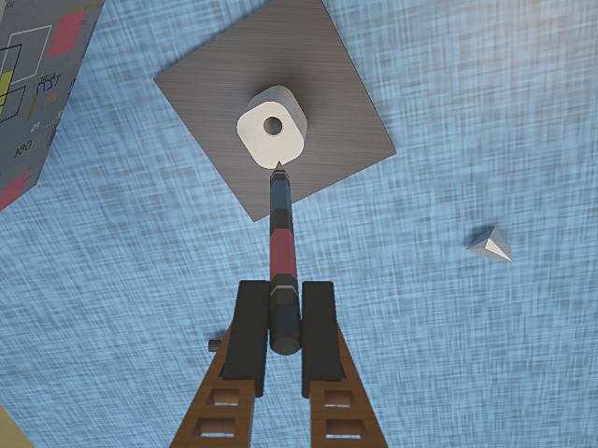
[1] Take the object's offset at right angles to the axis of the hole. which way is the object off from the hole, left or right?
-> right

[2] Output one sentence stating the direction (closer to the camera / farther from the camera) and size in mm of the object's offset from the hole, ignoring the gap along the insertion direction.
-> The object is 3 mm farther from the camera.

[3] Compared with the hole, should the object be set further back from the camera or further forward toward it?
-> Further forward

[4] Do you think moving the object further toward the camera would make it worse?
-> No

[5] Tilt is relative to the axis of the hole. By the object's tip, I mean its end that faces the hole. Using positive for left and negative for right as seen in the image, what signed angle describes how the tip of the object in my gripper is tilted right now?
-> 7°
